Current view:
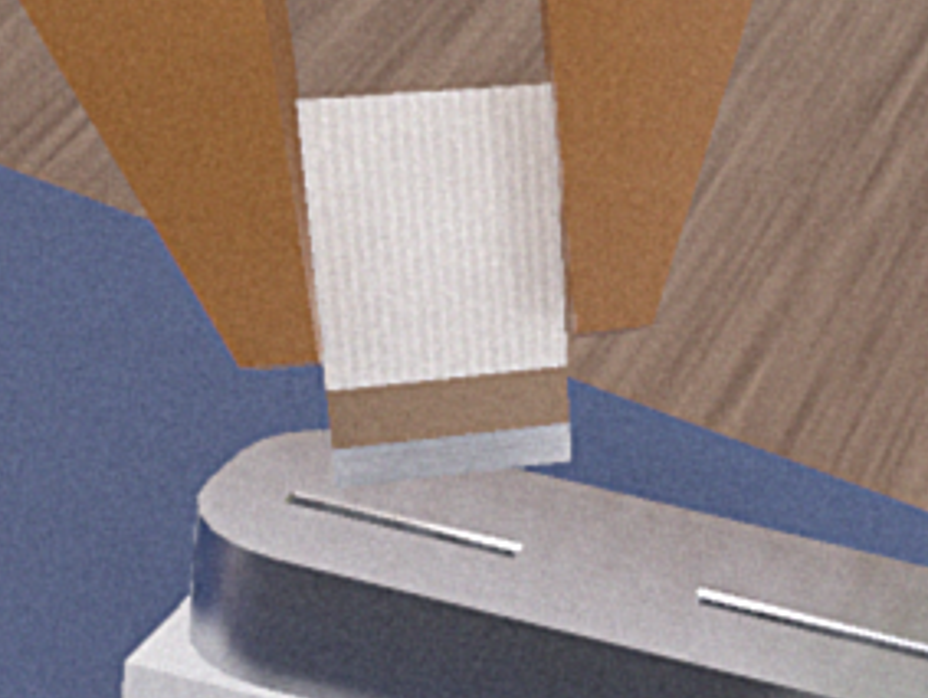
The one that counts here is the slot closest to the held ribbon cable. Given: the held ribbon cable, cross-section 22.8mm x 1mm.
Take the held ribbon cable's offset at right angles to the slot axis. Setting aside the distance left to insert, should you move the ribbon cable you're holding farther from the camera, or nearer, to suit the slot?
Farther

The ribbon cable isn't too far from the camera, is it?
No, it isn't.

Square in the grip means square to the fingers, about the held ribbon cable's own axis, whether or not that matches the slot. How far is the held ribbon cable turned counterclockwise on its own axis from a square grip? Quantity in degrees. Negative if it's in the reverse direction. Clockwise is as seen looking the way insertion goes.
7

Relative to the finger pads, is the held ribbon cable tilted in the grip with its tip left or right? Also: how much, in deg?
2° left

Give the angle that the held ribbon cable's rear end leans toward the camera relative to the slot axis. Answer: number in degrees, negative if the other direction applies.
-1

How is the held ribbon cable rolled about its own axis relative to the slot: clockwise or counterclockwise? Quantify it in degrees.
24° counterclockwise

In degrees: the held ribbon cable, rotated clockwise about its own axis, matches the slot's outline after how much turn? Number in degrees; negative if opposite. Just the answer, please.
24

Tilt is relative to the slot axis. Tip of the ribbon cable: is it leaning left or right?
Right.

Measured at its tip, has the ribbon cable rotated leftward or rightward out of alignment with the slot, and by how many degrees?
Rightward, 11°
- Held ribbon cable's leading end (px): (454, 472)
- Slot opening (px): (402, 524)
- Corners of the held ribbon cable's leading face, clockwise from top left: (335, 484), (568, 456), (570, 460), (336, 488)
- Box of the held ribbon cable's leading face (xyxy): [335, 456, 570, 488]
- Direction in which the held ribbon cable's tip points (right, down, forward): [0.02, 0.94, 0.35]
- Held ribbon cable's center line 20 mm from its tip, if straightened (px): (482, 279)
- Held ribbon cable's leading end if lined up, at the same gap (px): (413, 440)
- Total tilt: 11°
